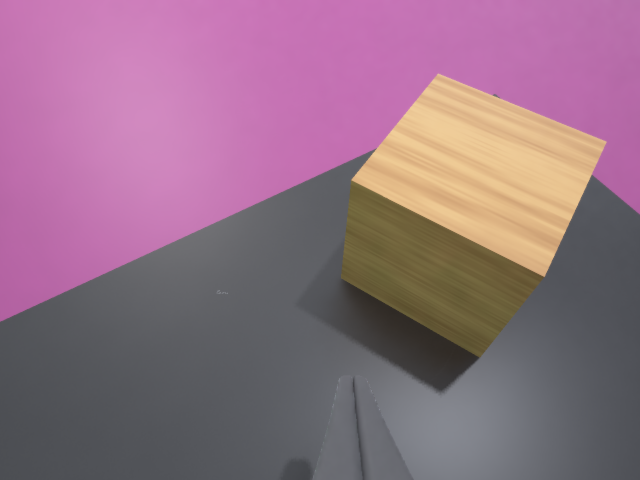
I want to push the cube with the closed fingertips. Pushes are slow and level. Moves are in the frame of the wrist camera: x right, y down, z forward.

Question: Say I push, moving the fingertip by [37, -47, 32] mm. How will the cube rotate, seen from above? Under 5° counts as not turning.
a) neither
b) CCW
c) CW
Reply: a
